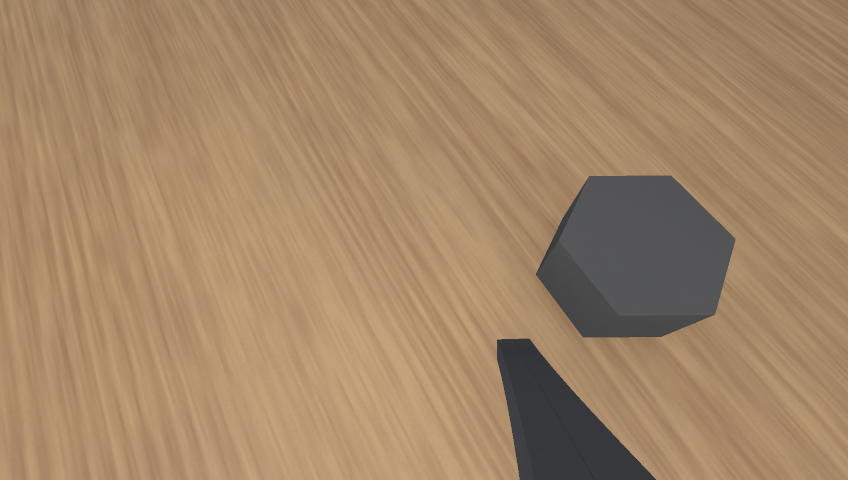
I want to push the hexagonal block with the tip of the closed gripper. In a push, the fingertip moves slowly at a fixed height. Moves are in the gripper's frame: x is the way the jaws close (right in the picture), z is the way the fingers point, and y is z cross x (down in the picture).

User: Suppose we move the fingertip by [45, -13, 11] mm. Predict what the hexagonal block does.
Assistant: It slides, and turns counterclockwise by about 30° (seen from above).

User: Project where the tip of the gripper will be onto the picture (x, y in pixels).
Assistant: [633, 294]

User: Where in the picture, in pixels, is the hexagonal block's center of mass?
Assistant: [626, 258]

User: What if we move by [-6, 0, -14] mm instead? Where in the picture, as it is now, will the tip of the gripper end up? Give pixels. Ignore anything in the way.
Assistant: [500, 369]
